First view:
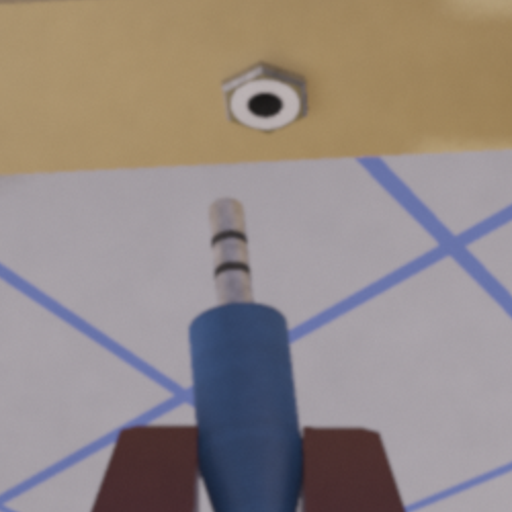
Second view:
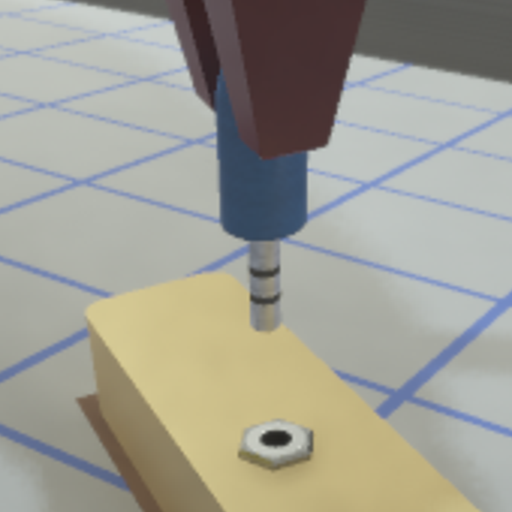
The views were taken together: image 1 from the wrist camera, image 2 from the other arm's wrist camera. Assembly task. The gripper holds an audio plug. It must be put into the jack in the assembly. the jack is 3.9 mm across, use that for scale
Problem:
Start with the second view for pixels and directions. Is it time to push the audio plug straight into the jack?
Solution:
Not yet. Swing the audio plug's tail end 5° away from the camera, pivoting on its tip. Shift the audio plug 3.9 mm towards the camera. Then guide it straight in.
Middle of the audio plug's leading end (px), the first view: [225, 204]
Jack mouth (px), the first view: [265, 104]
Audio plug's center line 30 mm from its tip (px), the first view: [253, 487]
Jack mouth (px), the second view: [275, 439]
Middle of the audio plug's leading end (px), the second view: [265, 327]
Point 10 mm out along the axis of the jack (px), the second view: [271, 367]
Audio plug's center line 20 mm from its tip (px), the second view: [262, 169]
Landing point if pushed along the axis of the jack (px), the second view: [271, 421]
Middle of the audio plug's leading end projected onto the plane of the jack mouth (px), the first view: [227, 99]
